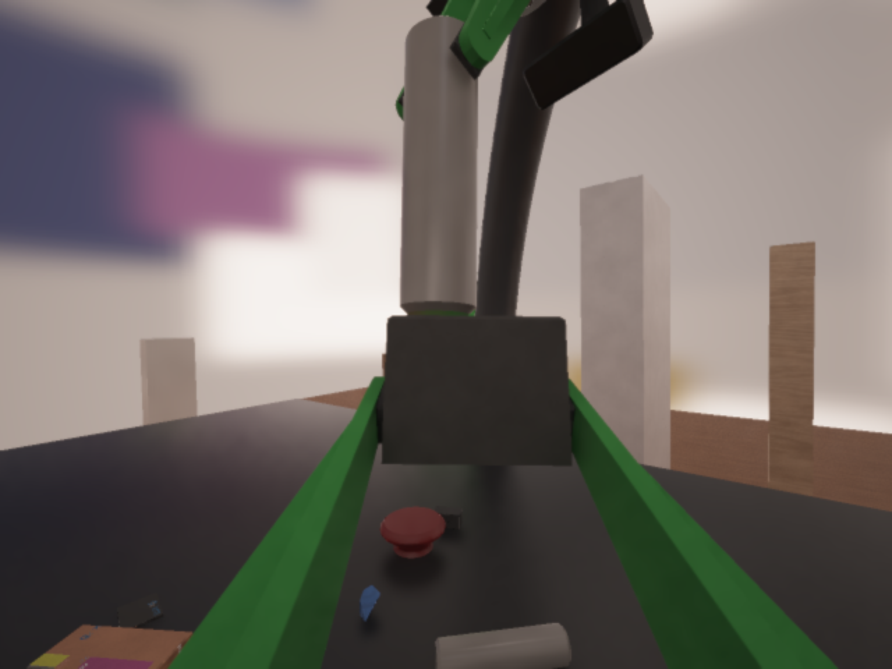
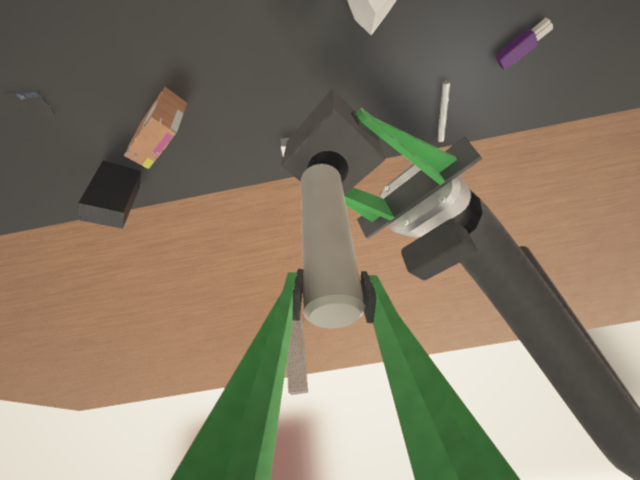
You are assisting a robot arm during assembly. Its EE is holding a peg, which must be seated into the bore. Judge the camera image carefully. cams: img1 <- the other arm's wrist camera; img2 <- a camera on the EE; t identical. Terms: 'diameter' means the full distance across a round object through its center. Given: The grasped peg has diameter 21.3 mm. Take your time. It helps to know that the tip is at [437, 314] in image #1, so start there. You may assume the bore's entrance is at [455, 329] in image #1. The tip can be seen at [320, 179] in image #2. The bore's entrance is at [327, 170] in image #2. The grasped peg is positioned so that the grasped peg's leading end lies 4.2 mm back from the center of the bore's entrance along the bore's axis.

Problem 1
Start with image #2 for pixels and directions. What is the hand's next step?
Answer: Swing the peg's back end 4 degrees left and 4 degrees to the near side, pivoting on its tip. Move the peg 3.7 mm right and 3.3 mm to the near side. Then slide it straight in.
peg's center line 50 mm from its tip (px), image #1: [440, 139]
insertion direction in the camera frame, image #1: [-0.01, 0.99, -0.17]
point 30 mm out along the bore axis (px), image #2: [328, 203]
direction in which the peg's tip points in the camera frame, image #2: [-0.06, -0.73, 0.68]
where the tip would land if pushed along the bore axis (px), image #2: [320, 175]
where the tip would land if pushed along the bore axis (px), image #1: [437, 329]

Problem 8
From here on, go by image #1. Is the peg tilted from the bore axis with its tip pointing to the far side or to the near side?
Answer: far side

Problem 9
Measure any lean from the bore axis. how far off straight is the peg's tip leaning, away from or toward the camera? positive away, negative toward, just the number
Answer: +6°
